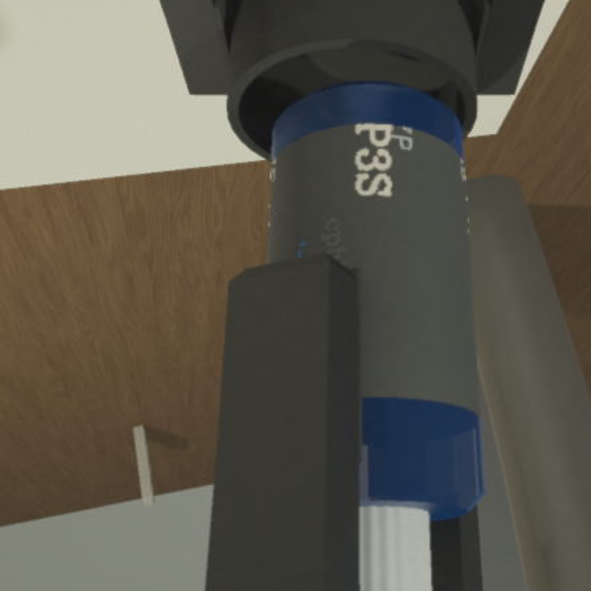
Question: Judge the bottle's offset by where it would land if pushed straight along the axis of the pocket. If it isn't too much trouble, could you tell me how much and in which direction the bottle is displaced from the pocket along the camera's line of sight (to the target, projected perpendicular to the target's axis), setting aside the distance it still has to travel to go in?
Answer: 1 mm toward the camera
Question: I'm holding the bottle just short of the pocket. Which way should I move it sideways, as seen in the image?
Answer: Left.
